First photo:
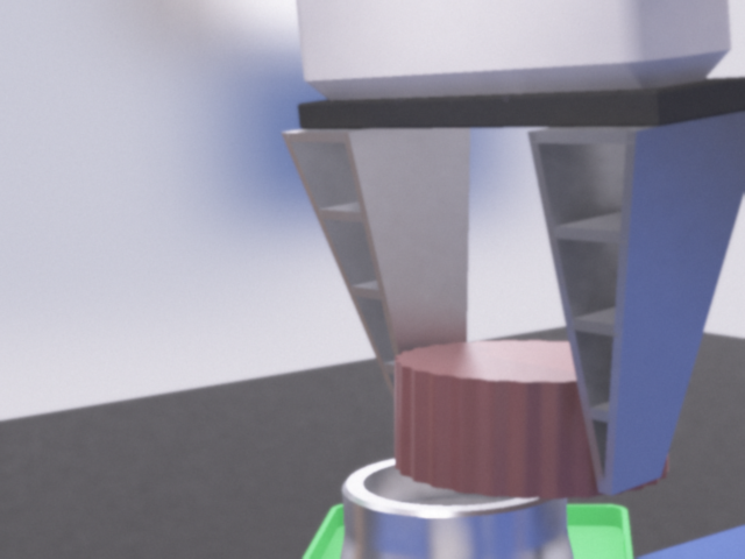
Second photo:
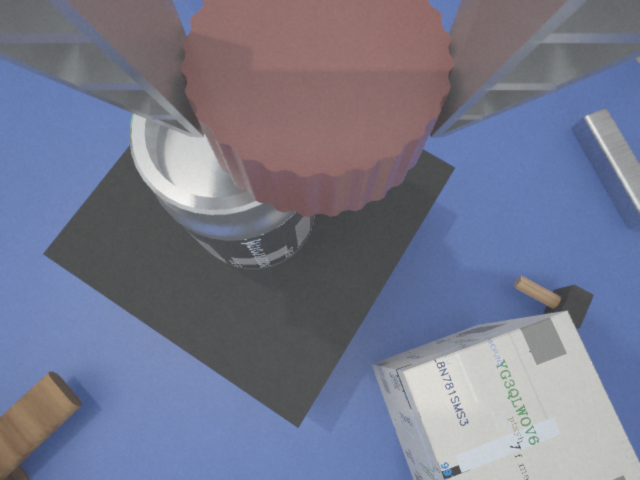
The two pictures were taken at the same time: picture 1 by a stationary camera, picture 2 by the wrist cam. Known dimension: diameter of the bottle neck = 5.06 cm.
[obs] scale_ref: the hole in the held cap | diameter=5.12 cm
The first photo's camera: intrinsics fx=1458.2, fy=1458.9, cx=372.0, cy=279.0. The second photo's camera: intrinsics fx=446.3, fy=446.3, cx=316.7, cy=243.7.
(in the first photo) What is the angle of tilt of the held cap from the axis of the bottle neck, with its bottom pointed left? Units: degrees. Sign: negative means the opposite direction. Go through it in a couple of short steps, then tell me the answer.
Bottom at (530, 465)
20 mm back along its center line: (531, 371)
If it were straight, that would be at (527, 372)
The difference has a component of 3.3 px right
At about 4.82 px/mm, that's 3.3 / 4.82 = 0.7 mm
Its back end leans asin(0.7 / 20) = 2° that way, so its bottom points left
Final answer: 2

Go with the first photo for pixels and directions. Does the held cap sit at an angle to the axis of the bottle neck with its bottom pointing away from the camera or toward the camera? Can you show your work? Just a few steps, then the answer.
If it were straight, the held cap would be seen about 75° from end-on
It's seen about 77° from end-on
Its back end leans 77 - 75 = 2° away from the camera, so its bottom points toward the camera
Final answer: Toward

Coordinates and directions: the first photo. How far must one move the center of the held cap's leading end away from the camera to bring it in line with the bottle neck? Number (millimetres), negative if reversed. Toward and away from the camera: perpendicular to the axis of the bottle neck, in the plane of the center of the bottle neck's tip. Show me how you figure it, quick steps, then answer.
The first photo: bottom at (530, 465), bottle neck at (453, 480)
The second photo: bottom at (317, 113), bottle neck at (219, 126)
Let g be the gap along the axis, d the offset away from the first photo's camera, and s the offset to the right in the first photo
s ≈ 16.6 mm
In the first photo it looks 2.6 mm out along the axis: 0.96 g + 0.27 d - 0.01 s = 2.6
In the second photo it looks -5.5 mm out along the axis: 0.5 g + 0.77 d + 0.39 s = -5.5
Solving: g = 8.9 mm, d = -21.3 mm
Final answer: 21.3

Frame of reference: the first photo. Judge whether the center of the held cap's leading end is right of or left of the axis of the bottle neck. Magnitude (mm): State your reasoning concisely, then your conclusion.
Bottom at (530, 465), bottle neck at (453, 480)
Gap along the axis ≈ 8.7 mm
Pushed straight on, it lands at (530, 506)
Its miss has a component of 76.3 px right
Scale that way ≈ 4.59 px/mm
Offset = 76.3 / 4.59 = 16.6 mm
Final answer: Right, 16.6 mm
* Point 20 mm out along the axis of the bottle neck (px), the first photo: (451, 393)
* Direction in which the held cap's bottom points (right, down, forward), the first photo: [0.00, 1.00, 0.10]
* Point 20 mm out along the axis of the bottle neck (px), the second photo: (201, 84)
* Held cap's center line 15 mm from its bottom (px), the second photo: (317, 75)
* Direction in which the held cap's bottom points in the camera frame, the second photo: [0.00, 0.28, 0.96]
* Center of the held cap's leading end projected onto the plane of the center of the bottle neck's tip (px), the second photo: (316, 129)

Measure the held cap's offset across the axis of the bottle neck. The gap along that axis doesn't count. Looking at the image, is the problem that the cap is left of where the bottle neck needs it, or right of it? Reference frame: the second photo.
It's right of it.

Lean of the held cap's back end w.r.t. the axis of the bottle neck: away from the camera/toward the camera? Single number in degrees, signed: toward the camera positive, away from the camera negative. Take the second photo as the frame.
-3
